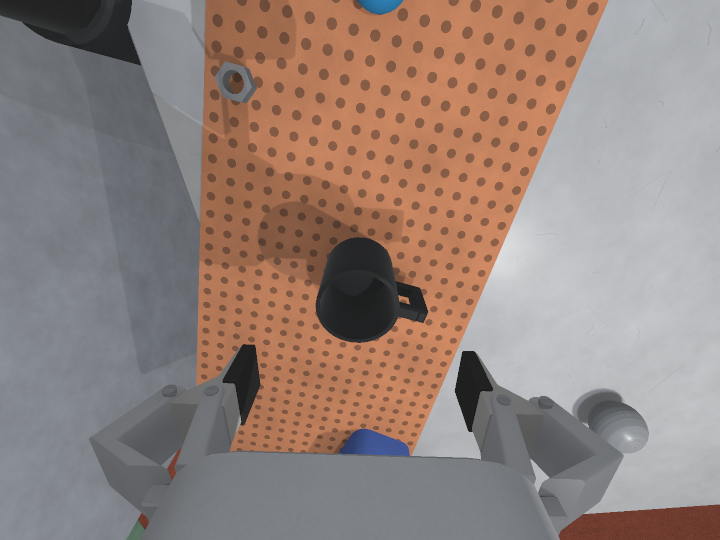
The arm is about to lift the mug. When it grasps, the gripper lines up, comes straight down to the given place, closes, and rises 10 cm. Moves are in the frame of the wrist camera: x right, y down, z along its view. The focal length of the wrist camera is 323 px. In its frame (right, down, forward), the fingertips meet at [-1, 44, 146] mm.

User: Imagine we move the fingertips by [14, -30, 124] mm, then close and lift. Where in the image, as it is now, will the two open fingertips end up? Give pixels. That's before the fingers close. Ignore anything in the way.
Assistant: [321, 285] and [429, 288]

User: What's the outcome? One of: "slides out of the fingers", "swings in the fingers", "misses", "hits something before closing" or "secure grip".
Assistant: hits something before closing

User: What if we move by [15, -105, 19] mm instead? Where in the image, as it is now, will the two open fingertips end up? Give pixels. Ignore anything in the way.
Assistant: [298, 148] and [475, 153]

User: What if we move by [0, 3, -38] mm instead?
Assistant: [222, 407] and [493, 416]
